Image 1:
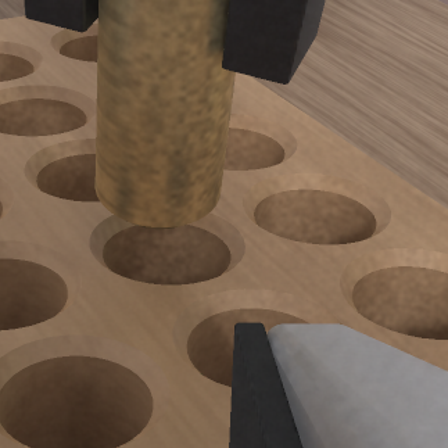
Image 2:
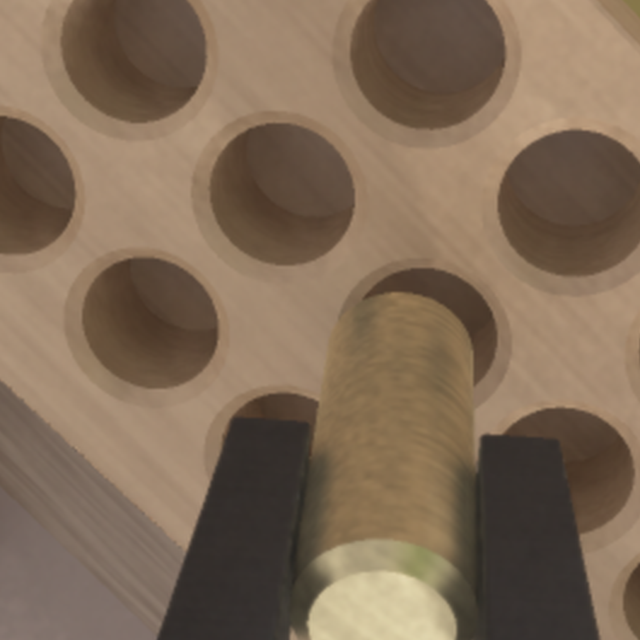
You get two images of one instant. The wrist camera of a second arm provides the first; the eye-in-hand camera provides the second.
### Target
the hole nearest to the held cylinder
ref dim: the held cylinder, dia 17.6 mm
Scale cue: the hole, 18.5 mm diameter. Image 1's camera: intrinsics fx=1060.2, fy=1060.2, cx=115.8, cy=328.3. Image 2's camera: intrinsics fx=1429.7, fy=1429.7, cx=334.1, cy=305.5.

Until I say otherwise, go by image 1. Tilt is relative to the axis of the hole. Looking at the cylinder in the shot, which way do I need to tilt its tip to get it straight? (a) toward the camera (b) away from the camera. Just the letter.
a
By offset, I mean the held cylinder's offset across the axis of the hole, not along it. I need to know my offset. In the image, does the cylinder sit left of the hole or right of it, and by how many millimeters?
Left of it, 2 mm
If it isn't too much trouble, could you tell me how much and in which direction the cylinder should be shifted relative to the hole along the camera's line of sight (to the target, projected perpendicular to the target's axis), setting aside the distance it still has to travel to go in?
2 mm toward the camera
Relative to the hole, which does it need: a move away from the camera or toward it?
toward
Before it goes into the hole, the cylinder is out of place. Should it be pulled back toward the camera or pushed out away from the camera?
Pulled back
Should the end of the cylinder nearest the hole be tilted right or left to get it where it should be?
right
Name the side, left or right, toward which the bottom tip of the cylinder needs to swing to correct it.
right
